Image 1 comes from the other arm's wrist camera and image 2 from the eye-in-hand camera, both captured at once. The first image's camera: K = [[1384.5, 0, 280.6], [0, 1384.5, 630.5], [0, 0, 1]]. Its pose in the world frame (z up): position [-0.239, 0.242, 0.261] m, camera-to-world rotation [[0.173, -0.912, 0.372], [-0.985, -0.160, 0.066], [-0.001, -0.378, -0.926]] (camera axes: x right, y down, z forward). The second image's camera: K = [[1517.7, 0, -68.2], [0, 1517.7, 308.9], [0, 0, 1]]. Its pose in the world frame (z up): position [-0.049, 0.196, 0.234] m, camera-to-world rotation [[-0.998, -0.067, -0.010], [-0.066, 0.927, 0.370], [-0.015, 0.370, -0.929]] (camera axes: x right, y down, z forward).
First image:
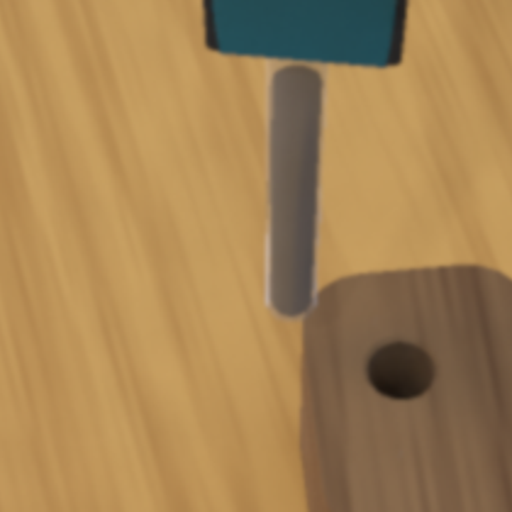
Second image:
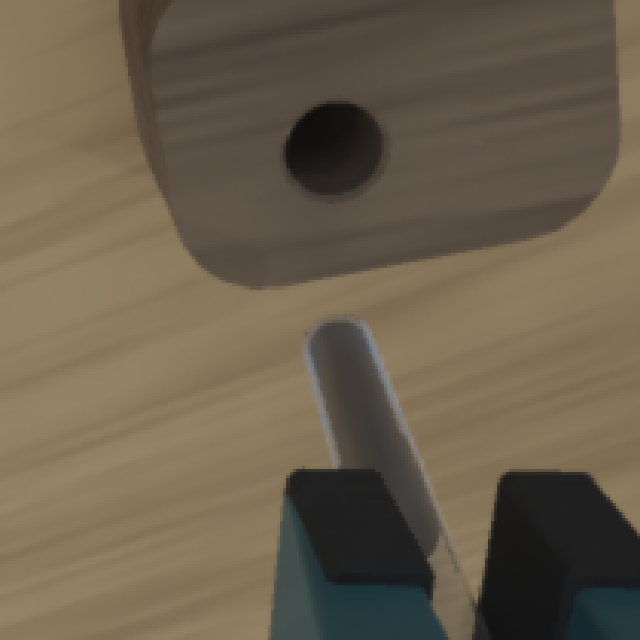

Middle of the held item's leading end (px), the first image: x=290, y=304
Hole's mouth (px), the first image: x=401, y=368
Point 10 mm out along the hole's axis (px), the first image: x=406, y=336
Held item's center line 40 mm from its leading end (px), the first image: x=296, y=117
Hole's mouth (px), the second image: x=335, y=150
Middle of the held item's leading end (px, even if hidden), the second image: x=337, y=343
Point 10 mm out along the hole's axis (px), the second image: x=354, y=173
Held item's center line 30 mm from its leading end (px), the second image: x=373, y=455
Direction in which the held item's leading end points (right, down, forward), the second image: [0.12, -0.36, 0.92]
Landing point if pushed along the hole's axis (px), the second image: x=311, y=300
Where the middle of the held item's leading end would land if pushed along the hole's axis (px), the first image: x=290, y=352

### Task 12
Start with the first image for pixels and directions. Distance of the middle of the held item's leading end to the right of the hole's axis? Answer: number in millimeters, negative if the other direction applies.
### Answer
-20.1

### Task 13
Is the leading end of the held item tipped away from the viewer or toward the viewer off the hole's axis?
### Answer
Toward

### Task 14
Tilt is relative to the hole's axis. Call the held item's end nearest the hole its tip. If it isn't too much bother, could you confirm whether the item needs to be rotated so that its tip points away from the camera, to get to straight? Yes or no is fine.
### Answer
Yes

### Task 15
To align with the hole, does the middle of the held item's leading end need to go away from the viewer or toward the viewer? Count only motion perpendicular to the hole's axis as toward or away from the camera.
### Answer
Toward

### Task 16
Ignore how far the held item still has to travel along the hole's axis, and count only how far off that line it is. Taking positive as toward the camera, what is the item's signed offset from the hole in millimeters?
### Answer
-1.6 mm
